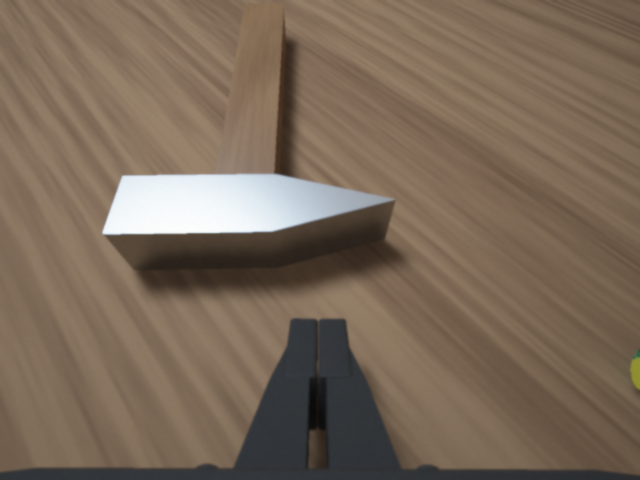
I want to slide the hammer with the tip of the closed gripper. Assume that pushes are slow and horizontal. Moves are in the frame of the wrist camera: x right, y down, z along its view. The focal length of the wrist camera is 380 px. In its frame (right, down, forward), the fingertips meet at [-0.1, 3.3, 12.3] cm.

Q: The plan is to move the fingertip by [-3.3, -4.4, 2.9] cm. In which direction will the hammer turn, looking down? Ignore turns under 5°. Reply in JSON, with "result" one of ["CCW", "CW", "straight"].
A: {"result": "straight"}

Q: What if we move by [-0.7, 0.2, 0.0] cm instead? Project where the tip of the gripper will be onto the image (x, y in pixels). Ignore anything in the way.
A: [297, 348]
